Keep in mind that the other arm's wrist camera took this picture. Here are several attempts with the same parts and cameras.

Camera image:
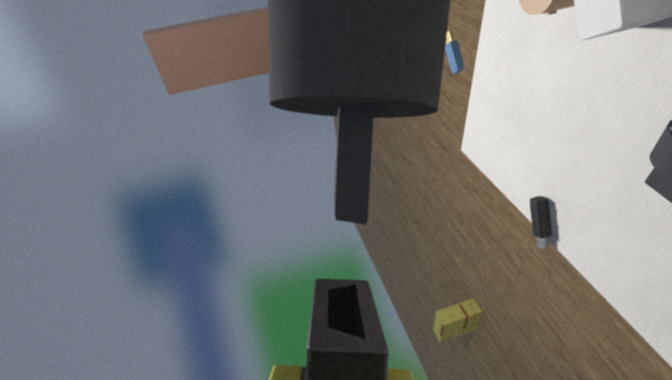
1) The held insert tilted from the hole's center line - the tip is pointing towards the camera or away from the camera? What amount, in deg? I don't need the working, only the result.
0°
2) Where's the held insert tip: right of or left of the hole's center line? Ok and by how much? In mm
0 mm
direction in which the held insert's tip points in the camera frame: [-0.04, 0.99, 0.11]
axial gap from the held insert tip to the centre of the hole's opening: 21 mm

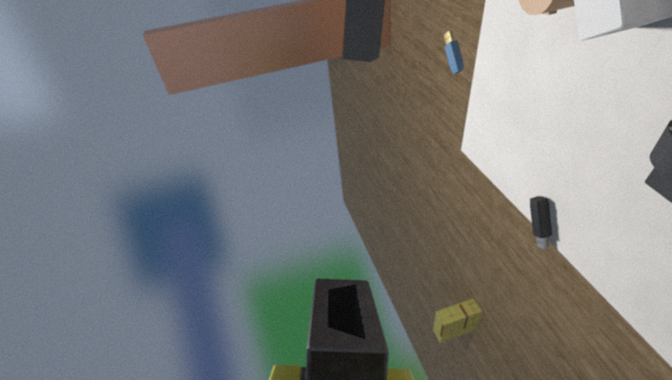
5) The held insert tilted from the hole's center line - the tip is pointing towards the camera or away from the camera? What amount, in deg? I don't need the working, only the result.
16° away
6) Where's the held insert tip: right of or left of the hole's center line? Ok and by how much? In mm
1 mm right
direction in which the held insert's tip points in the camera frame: [-0.07, 0.93, 0.37]
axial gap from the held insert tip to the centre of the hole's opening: 55 mm

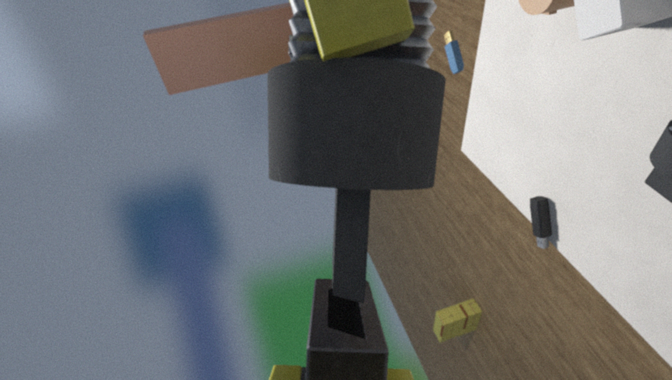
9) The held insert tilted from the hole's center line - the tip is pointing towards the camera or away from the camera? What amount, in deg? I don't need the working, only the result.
0°
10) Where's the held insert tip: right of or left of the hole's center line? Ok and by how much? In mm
0 mm
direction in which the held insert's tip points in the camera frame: [-0.04, 0.99, 0.10]
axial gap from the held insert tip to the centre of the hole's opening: 6 mm

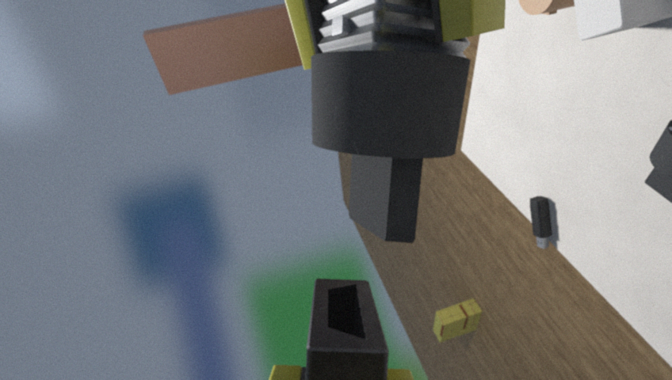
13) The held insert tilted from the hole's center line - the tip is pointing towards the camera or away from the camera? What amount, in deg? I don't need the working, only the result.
8° away
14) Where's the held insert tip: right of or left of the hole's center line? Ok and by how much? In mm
6 mm right
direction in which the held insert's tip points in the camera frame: [-0.04, 0.97, 0.24]
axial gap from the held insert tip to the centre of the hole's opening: 14 mm
